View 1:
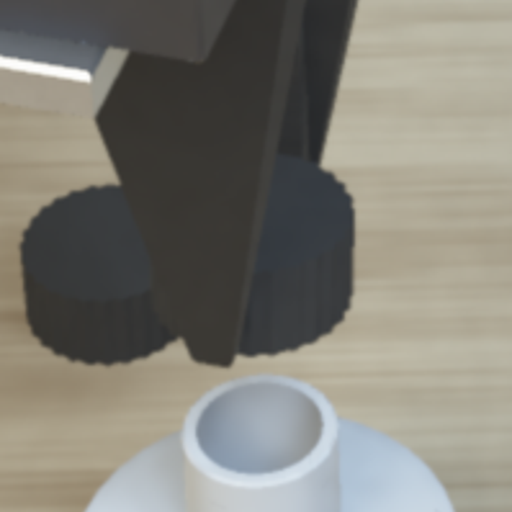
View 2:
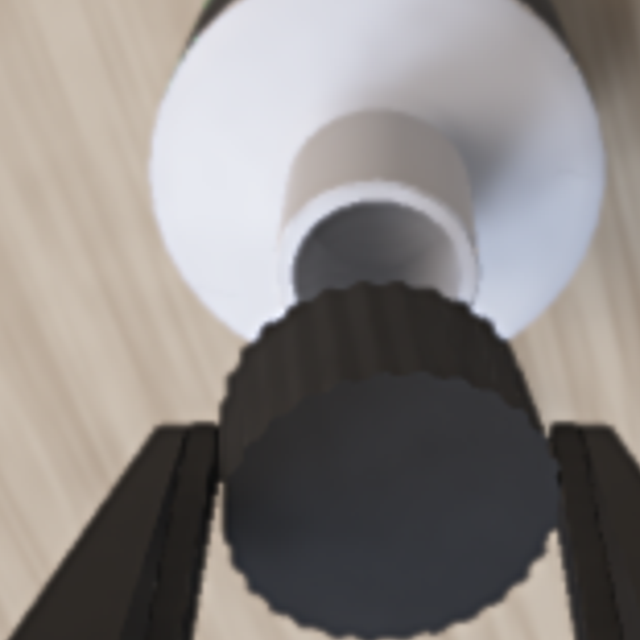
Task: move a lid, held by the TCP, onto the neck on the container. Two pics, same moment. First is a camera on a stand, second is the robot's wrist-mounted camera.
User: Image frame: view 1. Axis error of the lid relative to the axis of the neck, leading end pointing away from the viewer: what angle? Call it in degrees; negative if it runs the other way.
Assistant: -6
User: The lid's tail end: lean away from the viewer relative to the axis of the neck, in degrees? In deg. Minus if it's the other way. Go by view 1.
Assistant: 6
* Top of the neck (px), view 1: (259, 428)
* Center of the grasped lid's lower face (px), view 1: (252, 294)
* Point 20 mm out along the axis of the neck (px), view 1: (253, 312)
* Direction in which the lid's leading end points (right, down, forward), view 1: [-0.10, 0.86, 0.50]
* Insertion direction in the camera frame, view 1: [-0.07, 0.80, 0.60]
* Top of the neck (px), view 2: (376, 277)
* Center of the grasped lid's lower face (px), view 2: (373, 417)
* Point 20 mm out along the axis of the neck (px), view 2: (375, 394)
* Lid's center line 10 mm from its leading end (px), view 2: (389, 494)
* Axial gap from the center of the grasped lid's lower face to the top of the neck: 23.2 mm
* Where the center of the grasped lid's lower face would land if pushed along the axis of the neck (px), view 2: (375, 278)
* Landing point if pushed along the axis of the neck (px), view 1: (260, 428)
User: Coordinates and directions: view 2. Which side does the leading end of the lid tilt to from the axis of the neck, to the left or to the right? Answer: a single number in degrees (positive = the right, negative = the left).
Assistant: -7
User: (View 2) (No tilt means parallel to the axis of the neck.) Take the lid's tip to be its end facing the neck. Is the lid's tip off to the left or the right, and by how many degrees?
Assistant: The left, 7°
